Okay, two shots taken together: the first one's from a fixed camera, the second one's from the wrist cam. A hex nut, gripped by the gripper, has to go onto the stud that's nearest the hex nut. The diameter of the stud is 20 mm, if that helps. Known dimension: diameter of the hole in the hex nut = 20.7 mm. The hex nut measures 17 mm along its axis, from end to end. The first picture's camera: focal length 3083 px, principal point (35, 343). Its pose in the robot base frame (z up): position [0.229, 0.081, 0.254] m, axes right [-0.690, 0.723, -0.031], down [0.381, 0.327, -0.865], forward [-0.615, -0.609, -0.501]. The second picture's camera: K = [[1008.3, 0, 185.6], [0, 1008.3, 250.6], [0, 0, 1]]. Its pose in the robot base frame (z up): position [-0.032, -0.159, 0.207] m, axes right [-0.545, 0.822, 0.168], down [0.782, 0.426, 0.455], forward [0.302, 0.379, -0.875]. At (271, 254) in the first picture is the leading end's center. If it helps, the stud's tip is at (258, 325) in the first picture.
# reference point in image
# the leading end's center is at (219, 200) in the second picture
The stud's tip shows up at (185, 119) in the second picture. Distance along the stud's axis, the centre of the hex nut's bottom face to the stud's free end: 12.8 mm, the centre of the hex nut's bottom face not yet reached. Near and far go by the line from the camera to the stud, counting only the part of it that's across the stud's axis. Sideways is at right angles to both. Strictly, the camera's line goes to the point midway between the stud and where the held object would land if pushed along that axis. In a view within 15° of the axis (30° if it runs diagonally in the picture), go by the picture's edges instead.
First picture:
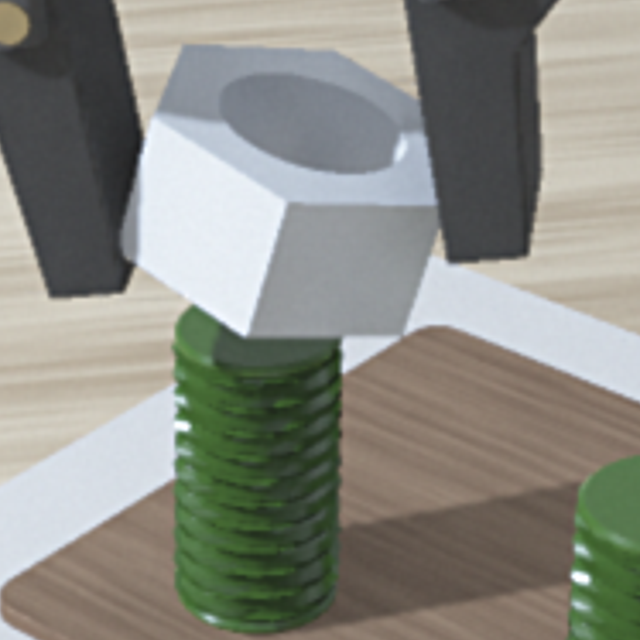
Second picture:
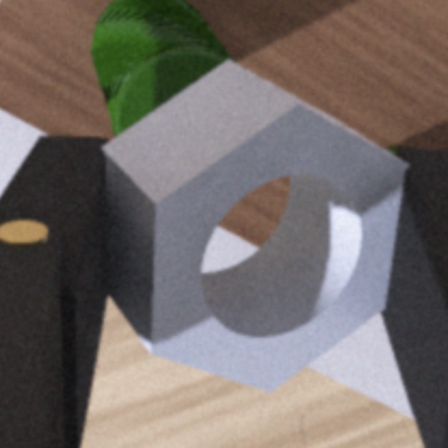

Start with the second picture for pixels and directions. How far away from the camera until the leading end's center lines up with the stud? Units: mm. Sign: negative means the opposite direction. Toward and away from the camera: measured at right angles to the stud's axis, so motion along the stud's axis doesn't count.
-6.7
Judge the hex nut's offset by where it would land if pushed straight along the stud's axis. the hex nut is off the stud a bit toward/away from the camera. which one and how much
away, 6.7 mm
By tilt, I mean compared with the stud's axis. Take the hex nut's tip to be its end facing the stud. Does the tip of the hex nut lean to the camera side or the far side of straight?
It leans to the camera side, by 7°.
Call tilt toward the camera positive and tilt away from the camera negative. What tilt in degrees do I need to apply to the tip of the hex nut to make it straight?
-7°
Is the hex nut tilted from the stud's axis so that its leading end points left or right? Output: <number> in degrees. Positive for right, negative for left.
-13
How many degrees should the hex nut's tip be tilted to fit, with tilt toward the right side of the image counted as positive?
13°
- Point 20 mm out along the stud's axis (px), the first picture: (259, 168)
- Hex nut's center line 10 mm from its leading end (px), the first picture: (295, 177)
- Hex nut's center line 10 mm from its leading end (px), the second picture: (255, 233)
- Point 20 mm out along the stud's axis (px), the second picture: (214, 177)
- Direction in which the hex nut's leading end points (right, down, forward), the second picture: [-0.41, -0.43, 0.80]
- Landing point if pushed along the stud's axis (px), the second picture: (201, 162)
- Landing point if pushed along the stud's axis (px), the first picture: (270, 355)
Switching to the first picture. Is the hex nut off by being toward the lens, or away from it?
Toward the lens, 6.6 mm.
